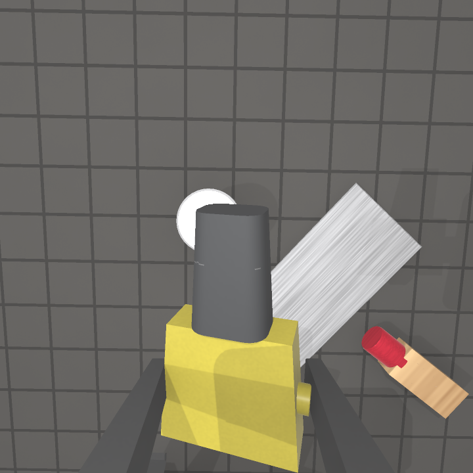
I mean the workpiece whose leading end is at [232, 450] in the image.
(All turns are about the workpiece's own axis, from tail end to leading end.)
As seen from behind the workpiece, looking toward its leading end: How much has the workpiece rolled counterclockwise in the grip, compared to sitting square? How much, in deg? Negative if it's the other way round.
-17
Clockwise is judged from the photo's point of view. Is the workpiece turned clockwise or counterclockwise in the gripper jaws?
clockwise
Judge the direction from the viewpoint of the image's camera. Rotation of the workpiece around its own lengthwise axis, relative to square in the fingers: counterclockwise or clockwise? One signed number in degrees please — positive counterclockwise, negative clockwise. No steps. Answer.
-17
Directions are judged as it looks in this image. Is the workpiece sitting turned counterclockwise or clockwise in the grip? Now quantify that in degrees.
clockwise, 17°
